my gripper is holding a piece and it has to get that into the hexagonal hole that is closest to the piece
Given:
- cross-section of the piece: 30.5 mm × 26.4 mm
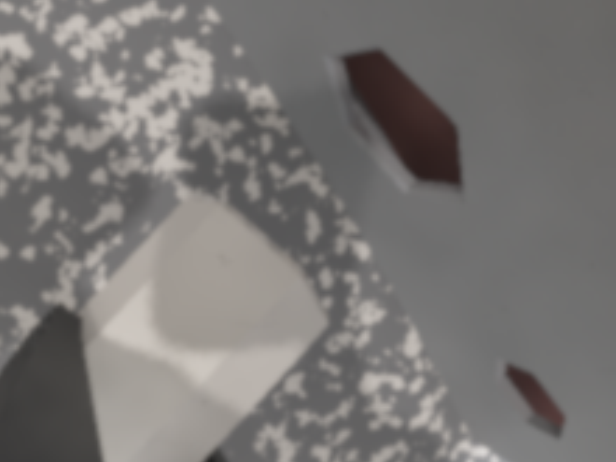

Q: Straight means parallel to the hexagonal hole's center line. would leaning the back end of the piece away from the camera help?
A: no

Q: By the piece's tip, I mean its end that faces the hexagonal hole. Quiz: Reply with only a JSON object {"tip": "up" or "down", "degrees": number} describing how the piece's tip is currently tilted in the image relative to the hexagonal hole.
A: {"tip": "up", "degrees": 8}

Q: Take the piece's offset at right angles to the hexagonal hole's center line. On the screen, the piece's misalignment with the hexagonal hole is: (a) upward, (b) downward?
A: (b) downward

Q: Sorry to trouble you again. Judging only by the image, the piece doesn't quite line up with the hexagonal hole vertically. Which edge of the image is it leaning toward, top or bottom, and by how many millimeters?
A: Bottom, 2 mm
